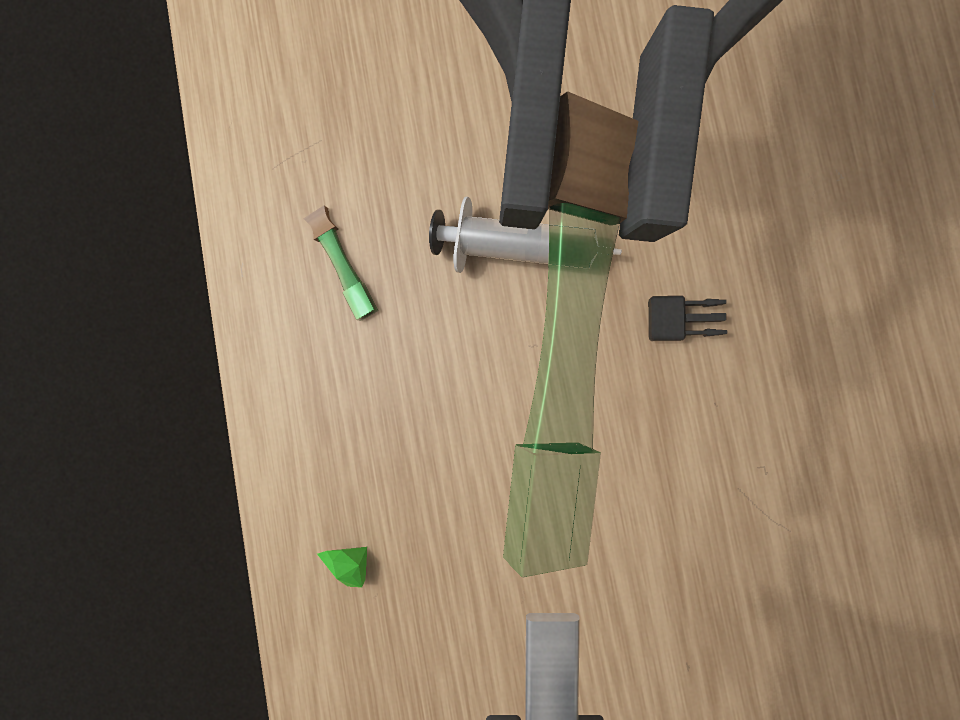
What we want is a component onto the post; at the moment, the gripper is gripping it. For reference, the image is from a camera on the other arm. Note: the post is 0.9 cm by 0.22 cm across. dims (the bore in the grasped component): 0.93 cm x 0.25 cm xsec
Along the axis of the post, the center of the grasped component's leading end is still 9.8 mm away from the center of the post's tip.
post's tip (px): (552,617)
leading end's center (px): (545,562)
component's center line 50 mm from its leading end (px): (580,257)
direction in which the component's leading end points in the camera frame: [-0.10, 0.99, 0.05]
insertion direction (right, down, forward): [0.00, 1.00, 0.06]
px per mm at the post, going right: 6.1
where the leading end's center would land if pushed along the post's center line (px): (544,619)
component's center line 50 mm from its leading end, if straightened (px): (547,255)
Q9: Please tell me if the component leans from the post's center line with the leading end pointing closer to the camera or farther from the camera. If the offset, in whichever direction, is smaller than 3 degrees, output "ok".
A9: ok
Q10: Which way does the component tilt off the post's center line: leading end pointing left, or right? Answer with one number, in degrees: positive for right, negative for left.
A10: -6
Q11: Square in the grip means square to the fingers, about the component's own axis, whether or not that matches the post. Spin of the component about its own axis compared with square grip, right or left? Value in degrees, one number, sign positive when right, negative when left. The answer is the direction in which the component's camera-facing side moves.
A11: +27
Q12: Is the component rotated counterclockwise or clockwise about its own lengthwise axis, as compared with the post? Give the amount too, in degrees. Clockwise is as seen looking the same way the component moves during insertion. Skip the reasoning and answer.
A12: counterclockwise, 27 degrees
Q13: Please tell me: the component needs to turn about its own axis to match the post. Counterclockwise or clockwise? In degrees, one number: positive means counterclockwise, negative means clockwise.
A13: -27
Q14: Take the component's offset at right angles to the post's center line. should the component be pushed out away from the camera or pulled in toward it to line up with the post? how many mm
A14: pushed out away from the camera, 0.9 mm
